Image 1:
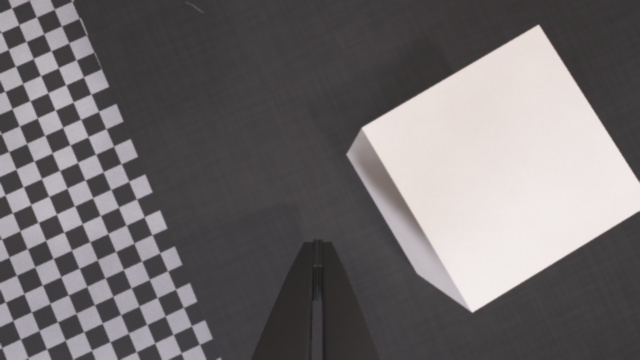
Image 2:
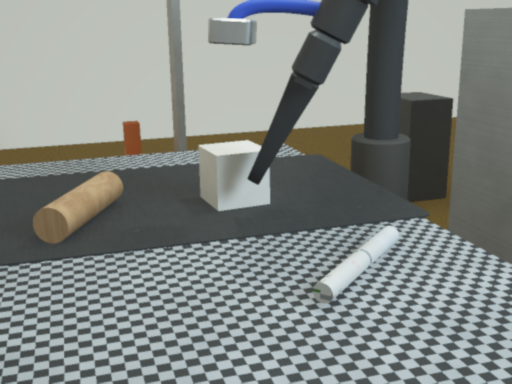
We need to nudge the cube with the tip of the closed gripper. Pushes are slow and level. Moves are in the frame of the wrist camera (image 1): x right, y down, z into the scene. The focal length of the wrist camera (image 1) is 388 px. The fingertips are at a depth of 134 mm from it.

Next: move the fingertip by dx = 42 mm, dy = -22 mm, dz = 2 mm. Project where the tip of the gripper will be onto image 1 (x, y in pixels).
(439, 191)

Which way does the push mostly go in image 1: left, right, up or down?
right

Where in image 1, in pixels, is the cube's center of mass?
(466, 173)

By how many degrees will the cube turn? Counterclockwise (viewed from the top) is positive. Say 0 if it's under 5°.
0
